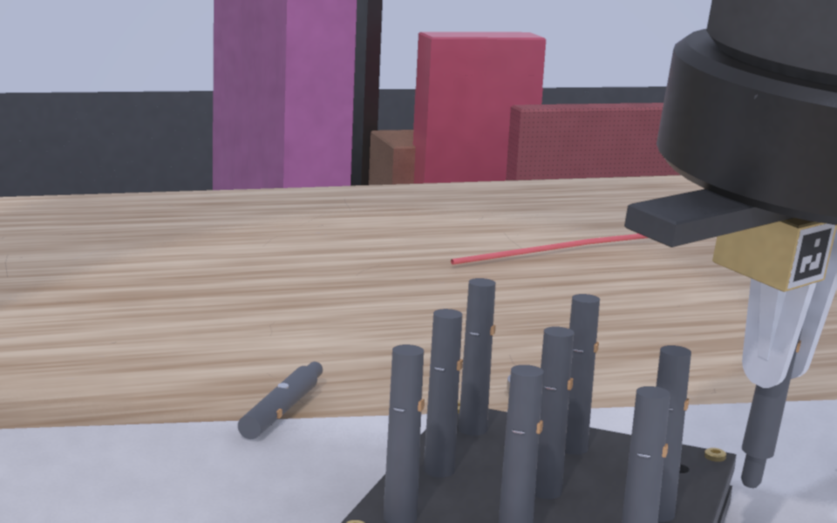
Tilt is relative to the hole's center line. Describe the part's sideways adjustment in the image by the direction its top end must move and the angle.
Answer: Left, 4.6°
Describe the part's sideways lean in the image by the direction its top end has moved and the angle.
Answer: Right, 4.6°
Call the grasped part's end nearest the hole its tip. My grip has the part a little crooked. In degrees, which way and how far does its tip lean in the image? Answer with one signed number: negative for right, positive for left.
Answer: 4.6°
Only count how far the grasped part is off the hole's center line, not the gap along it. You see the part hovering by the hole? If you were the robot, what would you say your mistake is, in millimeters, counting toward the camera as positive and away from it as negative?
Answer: +12.5 mm
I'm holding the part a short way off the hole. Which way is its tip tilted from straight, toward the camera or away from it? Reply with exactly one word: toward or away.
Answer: away
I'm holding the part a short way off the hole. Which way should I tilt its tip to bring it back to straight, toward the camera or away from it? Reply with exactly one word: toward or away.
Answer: toward
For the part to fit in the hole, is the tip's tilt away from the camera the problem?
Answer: Yes
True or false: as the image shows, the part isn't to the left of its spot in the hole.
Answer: True
